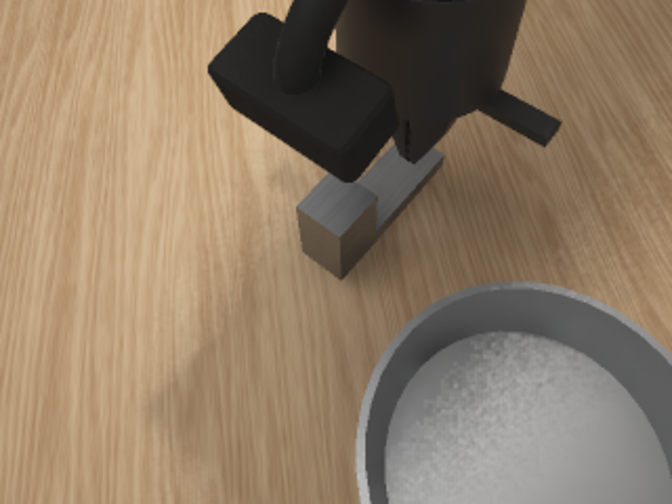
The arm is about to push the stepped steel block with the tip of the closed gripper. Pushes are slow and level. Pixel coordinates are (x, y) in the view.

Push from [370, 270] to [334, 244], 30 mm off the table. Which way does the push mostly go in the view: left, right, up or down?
left

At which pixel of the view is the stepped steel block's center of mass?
[358, 209]

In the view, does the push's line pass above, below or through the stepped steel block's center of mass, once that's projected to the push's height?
Below it

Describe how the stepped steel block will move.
It slides, and turns clockwise by about 15° (seen from above).
